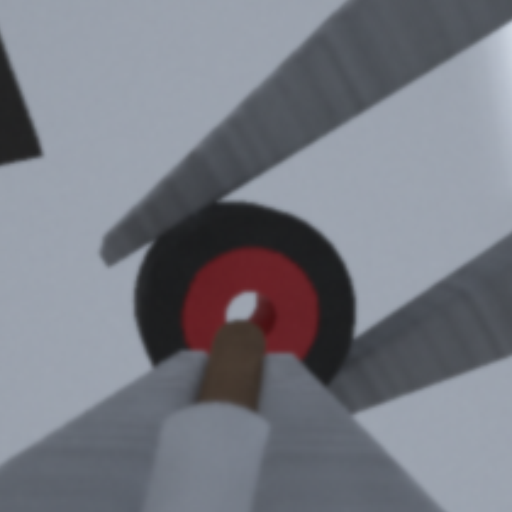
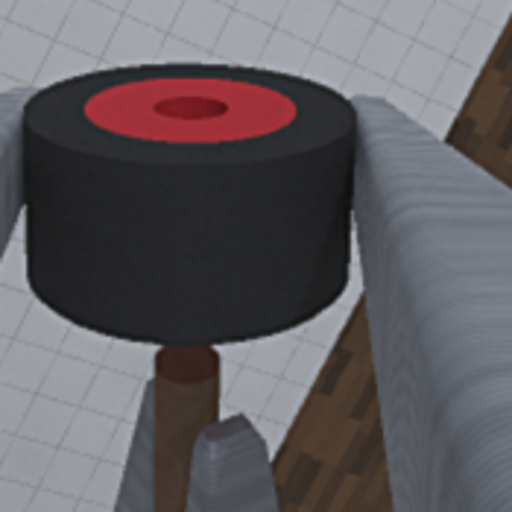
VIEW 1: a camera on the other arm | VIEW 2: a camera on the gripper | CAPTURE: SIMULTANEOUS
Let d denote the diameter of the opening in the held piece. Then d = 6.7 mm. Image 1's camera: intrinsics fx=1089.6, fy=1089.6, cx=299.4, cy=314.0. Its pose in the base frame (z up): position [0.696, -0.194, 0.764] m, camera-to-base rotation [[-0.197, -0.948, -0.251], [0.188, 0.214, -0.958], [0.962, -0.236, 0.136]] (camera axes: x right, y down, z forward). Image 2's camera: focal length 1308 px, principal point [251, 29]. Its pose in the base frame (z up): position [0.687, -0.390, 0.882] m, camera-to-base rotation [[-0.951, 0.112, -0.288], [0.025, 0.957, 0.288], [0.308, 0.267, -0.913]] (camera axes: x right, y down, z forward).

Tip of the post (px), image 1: [239, 344]
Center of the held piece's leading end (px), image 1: [251, 317]
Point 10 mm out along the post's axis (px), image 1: [243, 323]
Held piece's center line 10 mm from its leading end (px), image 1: [240, 306]
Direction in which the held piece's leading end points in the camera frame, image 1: [0.21, 0.15, -0.97]
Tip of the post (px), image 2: [187, 361]
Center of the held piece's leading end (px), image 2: [188, 273]
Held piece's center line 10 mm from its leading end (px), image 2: [190, 170]
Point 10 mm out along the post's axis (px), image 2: [188, 277]
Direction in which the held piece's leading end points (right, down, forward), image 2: [-0.02, 0.97, 0.24]
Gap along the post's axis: 0.011 m
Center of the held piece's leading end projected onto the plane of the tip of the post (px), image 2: [187, 369]
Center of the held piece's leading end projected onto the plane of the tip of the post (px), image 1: [247, 340]
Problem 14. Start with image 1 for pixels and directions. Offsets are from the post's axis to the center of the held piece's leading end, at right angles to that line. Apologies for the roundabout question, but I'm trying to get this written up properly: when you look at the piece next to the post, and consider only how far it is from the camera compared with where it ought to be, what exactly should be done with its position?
Move it farther from the camera
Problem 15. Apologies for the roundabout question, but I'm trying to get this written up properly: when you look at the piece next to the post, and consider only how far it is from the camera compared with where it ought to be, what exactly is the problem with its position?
It's too close to the camera
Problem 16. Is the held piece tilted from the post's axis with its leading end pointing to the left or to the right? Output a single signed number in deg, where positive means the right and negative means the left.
+10
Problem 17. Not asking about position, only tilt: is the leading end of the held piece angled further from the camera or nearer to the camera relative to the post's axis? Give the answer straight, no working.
Nearer
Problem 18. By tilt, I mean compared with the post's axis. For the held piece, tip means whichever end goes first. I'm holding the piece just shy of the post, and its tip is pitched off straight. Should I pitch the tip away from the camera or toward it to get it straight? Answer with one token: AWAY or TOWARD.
AWAY
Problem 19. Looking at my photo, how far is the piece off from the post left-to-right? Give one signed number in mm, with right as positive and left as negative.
+1 mm
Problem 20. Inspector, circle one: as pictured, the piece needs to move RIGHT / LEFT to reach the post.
Left
